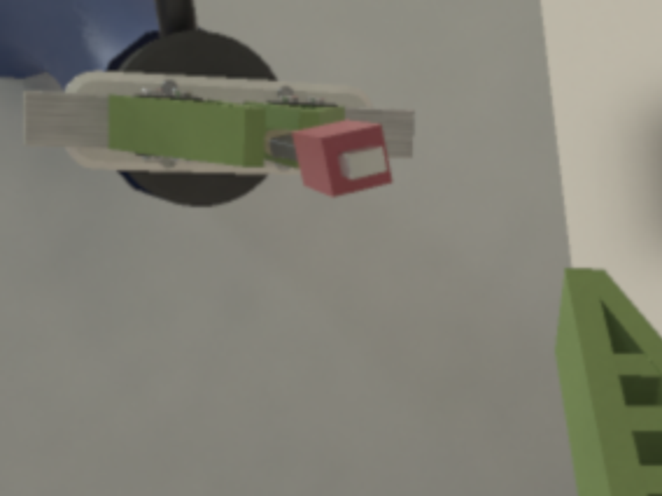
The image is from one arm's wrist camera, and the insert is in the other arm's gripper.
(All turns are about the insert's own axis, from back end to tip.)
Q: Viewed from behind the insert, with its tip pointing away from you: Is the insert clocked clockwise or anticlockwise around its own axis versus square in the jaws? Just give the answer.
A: Clockwise
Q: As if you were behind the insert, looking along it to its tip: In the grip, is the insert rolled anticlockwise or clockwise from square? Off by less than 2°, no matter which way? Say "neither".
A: Clockwise
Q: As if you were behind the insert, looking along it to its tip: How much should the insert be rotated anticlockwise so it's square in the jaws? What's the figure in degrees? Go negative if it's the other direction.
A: +15
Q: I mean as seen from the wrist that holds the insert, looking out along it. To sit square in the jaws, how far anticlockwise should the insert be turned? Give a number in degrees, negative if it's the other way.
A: +15
